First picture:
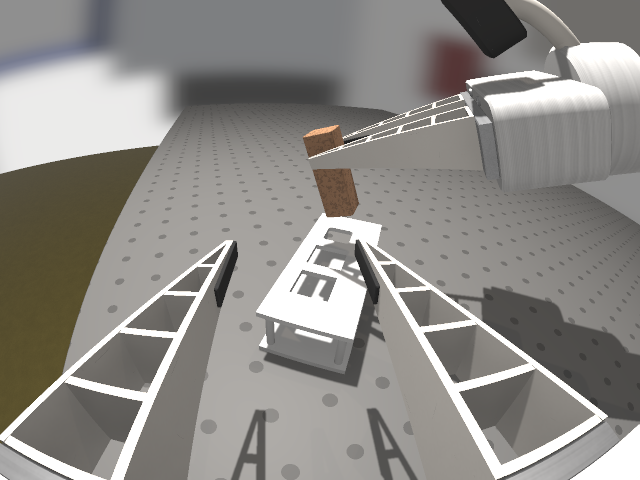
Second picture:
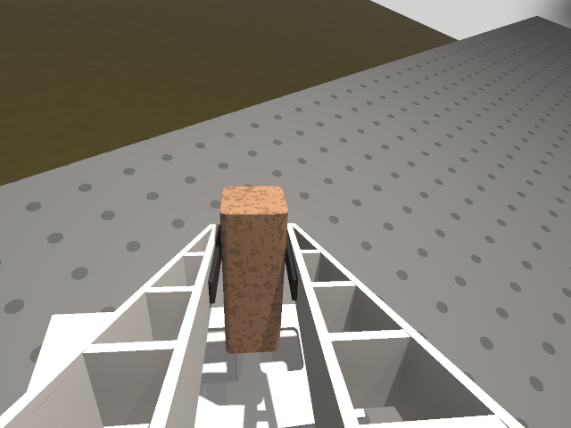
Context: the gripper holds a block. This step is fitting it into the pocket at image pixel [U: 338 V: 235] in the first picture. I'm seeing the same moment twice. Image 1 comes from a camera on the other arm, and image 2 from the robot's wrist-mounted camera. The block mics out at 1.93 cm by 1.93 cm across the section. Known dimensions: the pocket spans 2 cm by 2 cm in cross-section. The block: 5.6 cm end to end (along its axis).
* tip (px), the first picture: (343, 210)
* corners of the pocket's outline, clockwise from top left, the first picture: (329, 226), (353, 231), (348, 244), (322, 238)
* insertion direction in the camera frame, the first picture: [-0.09, 0.87, 0.49]
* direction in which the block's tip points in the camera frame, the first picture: [0.26, 0.85, 0.46]
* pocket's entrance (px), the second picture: (280, 348)
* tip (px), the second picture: (252, 332)
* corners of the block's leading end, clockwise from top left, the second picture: (227, 314), (275, 312), (280, 351), (225, 354)
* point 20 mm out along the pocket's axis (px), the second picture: (288, 330)
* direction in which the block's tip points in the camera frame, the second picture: [-0.05, 0.88, 0.47]
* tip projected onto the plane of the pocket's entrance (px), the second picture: (244, 360)
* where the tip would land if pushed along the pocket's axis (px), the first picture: (338, 246)
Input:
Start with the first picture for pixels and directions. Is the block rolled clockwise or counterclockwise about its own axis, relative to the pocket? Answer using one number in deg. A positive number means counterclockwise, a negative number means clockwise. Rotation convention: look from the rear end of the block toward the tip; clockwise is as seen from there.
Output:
-4
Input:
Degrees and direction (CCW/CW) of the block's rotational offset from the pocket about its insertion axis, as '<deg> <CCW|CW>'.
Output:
4 CW
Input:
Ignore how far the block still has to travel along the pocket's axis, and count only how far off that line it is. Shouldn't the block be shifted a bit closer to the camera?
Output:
No
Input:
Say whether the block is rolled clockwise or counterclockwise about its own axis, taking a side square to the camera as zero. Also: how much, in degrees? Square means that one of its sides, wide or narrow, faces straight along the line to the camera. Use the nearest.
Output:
clockwise, 23 degrees
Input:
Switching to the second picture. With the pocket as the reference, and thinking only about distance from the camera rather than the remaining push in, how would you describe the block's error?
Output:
Closer to the camera than the target
